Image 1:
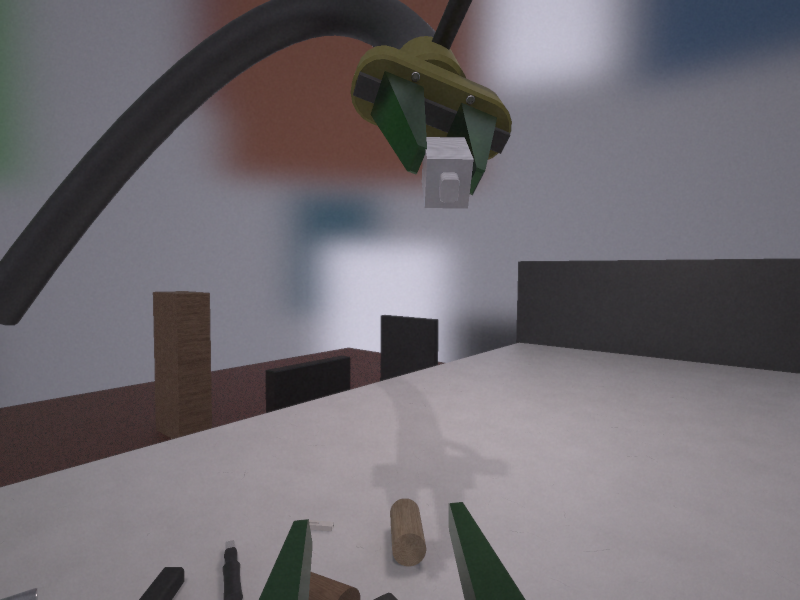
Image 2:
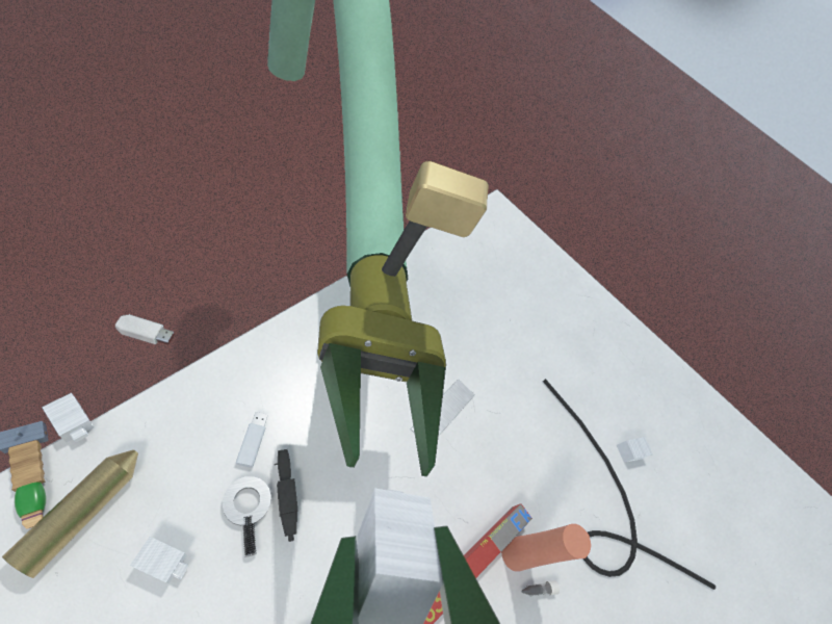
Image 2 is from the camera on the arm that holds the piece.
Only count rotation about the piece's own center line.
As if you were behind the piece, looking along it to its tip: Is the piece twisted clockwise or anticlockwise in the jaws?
Clockwise

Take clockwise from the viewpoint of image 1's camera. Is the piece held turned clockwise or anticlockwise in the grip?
Anticlockwise

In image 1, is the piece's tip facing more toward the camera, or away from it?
Toward

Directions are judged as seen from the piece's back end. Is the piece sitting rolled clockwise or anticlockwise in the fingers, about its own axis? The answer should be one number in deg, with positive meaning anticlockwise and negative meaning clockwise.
-20
